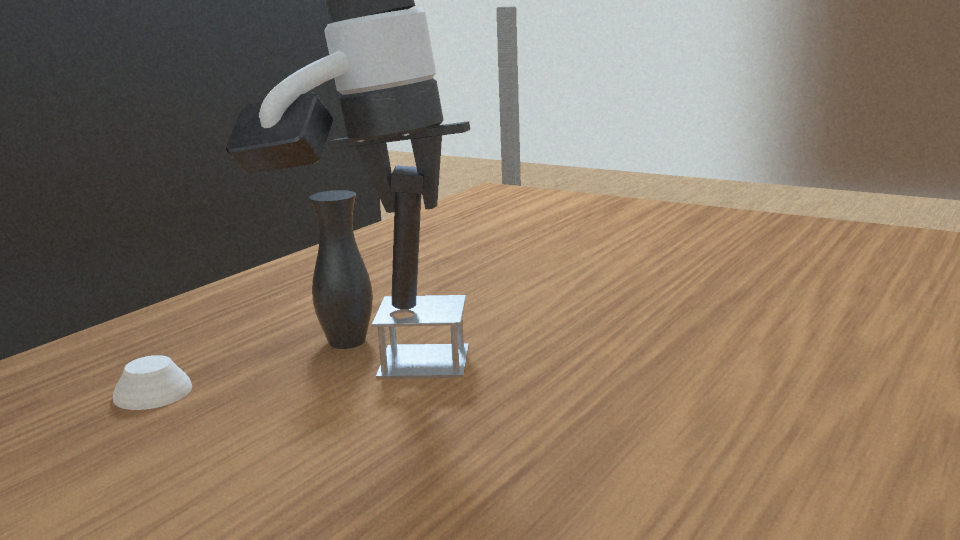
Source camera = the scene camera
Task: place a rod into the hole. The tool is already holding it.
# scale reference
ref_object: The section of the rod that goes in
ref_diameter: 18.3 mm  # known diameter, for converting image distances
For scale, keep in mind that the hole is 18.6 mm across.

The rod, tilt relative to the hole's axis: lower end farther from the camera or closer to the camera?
Farther
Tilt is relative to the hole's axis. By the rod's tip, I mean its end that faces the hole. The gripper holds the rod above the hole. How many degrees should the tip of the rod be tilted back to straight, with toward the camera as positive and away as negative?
+5°
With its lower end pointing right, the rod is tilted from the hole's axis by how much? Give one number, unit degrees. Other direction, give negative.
-6
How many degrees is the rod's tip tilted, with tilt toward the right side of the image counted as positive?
-6°
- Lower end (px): (403, 304)
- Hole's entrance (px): (402, 313)
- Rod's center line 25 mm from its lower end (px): (405, 273)
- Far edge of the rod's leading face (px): (403, 300)
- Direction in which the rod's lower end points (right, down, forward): [-0.07, 0.92, 0.40]
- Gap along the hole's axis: 6.0 mm
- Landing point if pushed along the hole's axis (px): (404, 312)
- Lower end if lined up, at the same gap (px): (401, 306)
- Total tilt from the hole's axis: 8°
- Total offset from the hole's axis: 3.0 mm
